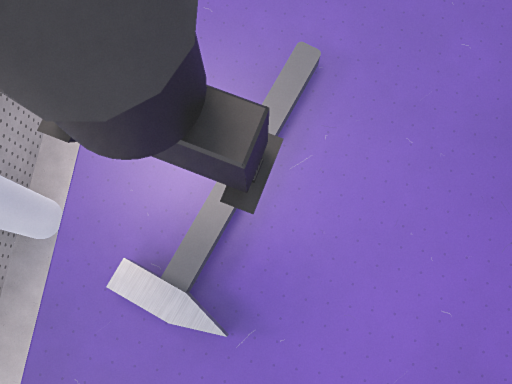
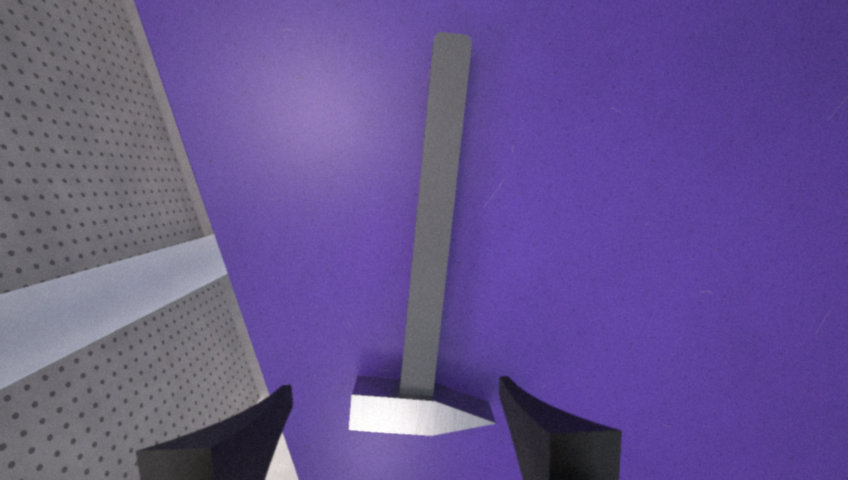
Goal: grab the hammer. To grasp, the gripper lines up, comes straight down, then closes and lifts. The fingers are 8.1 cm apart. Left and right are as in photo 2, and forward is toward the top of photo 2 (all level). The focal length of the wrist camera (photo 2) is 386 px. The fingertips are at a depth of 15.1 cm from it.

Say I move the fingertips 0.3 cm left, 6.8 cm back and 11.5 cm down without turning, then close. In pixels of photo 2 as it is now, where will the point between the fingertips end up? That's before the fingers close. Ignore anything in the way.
(400, 391)

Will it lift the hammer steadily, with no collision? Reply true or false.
false

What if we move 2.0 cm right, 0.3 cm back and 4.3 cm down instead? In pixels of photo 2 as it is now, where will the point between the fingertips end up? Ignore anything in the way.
(439, 349)

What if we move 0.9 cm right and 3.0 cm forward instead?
(419, 316)

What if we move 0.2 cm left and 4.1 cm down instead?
(396, 345)
